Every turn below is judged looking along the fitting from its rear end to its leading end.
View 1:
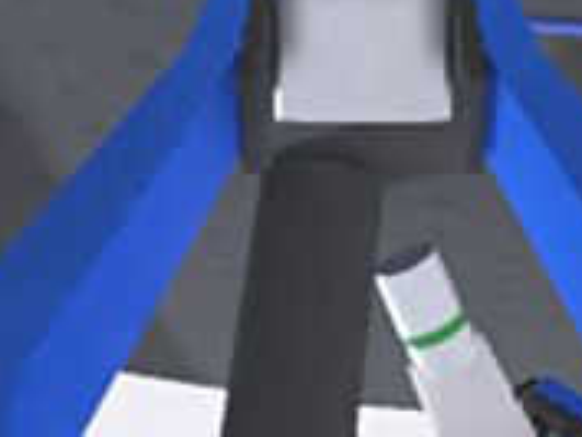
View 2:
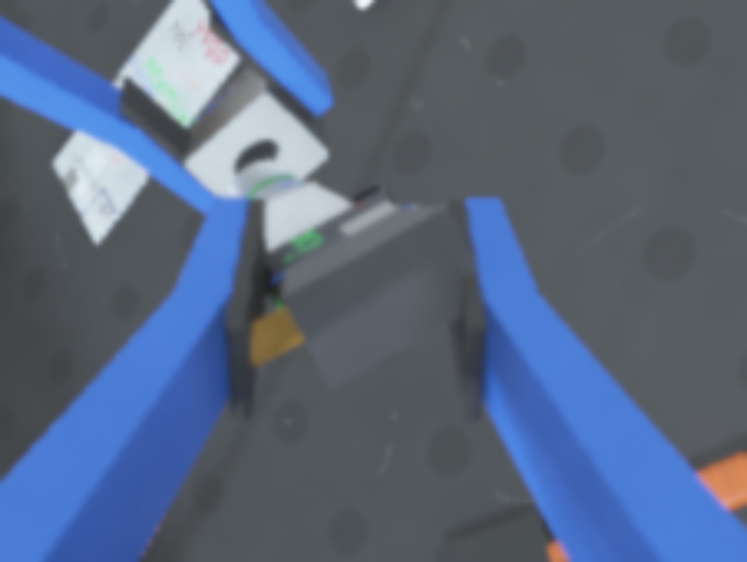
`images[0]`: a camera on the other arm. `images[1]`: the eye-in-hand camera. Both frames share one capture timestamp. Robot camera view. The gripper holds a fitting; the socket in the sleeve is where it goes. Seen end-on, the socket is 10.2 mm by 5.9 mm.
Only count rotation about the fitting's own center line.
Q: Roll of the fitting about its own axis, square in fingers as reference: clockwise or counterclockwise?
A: Counterclockwise
